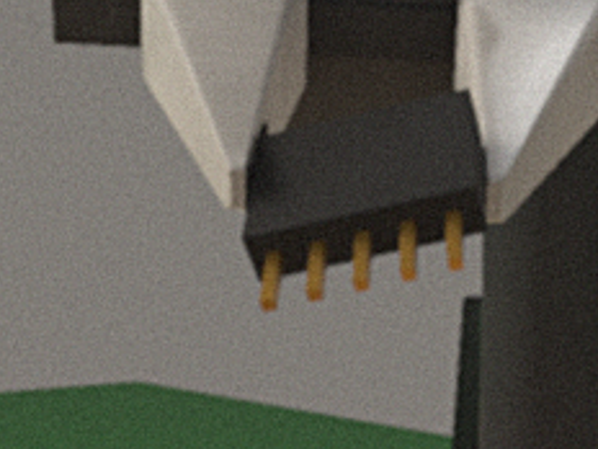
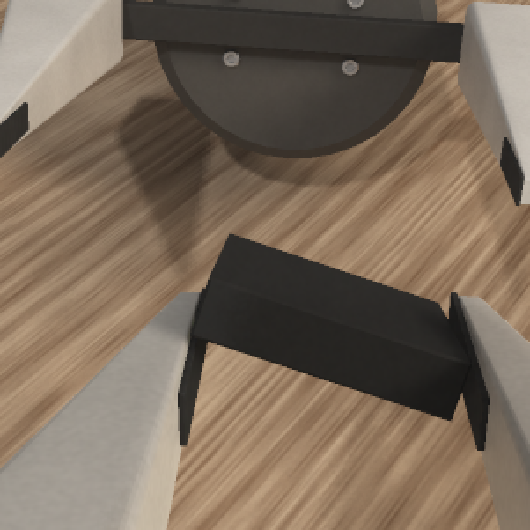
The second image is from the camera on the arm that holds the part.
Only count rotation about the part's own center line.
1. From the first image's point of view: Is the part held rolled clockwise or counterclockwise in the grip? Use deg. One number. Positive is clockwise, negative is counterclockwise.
-18

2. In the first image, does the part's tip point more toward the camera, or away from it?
toward

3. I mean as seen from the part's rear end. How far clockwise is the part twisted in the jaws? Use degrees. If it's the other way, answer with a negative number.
18

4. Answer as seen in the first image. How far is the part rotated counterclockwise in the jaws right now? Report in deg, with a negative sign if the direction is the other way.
18

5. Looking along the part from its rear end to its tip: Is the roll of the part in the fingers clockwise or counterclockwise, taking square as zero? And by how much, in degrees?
clockwise, 18 degrees
